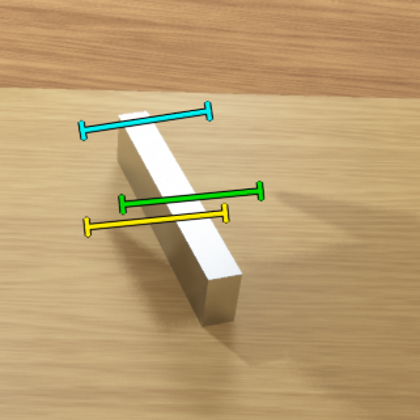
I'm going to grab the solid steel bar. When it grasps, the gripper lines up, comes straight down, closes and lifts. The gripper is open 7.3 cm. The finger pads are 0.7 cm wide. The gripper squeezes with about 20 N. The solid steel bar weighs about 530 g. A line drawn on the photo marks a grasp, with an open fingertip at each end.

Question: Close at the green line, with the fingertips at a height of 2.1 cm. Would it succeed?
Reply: Yes.
